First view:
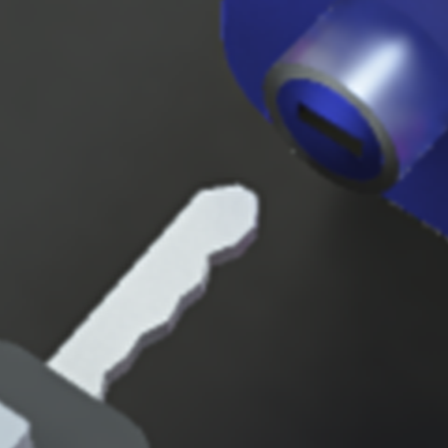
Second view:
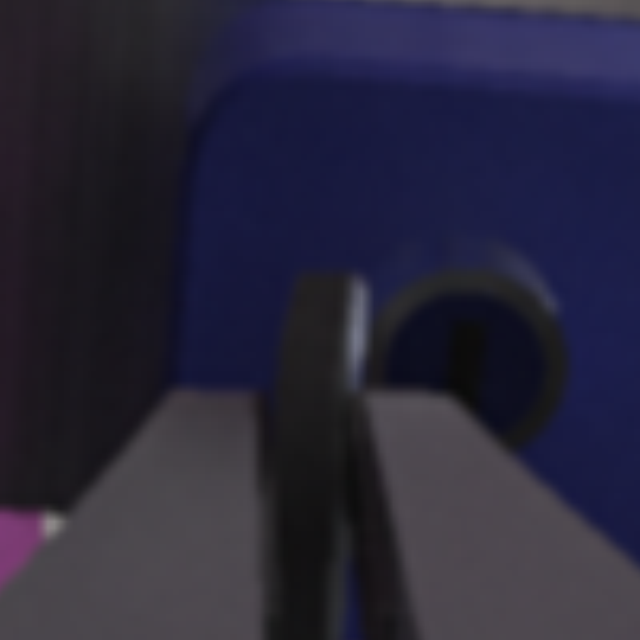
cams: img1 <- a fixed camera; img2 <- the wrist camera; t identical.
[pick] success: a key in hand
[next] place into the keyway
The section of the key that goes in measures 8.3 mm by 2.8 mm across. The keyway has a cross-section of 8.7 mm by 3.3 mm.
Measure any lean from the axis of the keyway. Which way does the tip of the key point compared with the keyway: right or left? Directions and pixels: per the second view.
Right
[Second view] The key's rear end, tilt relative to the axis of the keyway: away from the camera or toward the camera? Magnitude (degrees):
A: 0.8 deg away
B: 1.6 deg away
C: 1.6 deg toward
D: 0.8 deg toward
C
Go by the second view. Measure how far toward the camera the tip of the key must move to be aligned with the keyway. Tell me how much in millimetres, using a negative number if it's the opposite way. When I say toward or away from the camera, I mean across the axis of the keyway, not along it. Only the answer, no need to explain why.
-9
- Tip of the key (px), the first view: [248, 197]
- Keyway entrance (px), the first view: [329, 129]
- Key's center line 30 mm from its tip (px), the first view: [78, 390]
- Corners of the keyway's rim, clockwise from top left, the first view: [298, 99], [363, 141], [361, 158], [296, 117]
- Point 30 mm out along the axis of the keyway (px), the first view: [158, 310]
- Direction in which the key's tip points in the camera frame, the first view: [0.64, -0.65, 0.40]
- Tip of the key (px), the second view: [345, 314]
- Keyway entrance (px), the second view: [464, 368]
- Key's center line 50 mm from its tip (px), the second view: [307, 522]
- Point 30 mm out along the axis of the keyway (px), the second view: [499, 487]
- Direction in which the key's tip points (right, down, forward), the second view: [0.12, -0.25, 0.96]
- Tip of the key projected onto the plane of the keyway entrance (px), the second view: [342, 293]
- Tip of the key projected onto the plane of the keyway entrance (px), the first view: [281, 162]
